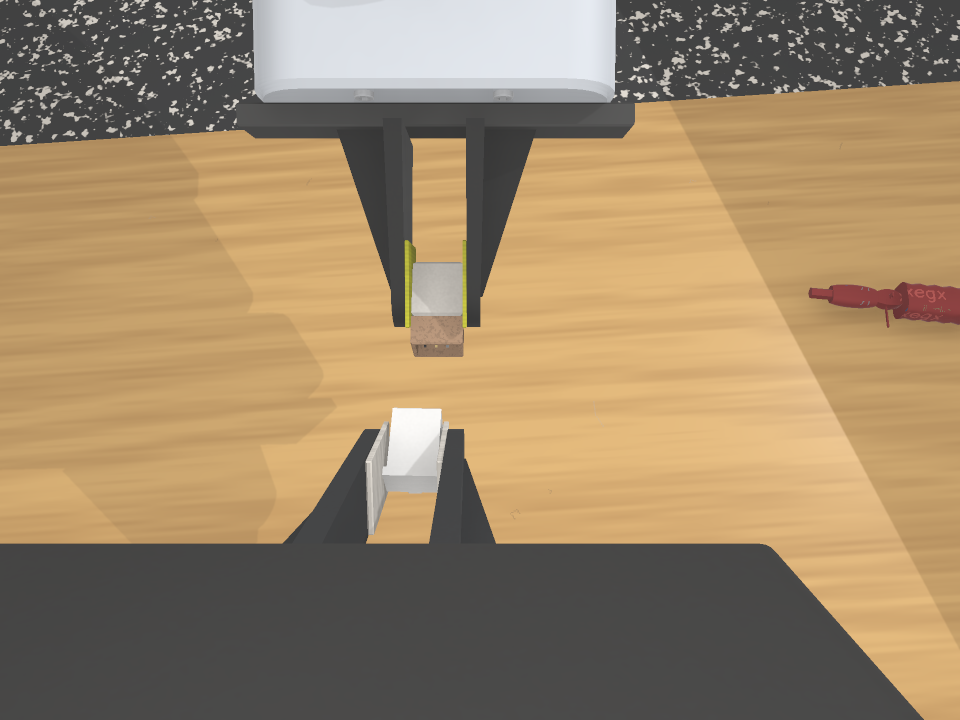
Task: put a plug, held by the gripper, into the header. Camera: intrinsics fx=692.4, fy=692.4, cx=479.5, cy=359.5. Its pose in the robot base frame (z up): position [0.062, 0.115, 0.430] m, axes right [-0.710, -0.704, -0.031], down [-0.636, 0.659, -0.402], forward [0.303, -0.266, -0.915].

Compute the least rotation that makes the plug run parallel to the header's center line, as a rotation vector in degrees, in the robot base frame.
[-10, -10, 1]

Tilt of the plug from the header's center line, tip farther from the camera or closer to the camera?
Farther

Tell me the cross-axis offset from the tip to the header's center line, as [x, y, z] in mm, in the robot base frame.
[-0.7, -2.7, -18.3]

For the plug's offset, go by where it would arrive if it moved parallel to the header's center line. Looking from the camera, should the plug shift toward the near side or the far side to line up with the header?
Far side

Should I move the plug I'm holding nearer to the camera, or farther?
I should move it farther.

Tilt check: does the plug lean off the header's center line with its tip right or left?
Right

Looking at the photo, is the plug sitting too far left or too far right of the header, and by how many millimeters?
Too far left, 4.3 mm

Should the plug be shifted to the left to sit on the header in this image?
No

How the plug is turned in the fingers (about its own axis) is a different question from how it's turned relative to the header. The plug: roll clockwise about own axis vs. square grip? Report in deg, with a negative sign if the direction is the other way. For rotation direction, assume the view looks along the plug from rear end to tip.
0

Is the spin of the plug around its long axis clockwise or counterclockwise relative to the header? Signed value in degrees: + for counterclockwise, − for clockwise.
0

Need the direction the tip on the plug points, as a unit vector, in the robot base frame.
[0.68, -0.71, -0.17]

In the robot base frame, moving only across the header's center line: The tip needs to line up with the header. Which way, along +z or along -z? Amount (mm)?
18.3 mm -z

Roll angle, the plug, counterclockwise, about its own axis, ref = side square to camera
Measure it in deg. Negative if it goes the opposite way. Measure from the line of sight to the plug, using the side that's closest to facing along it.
6
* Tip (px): (418, 416)
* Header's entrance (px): (437, 350)
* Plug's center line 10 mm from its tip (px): (415, 455)
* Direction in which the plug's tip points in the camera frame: [0.02, -0.84, 0.55]
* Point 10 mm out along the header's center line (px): (436, 386)
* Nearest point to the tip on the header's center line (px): (435, 434)
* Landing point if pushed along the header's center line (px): (421, 325)
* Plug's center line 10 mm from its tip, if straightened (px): (417, 459)
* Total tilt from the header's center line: 14°
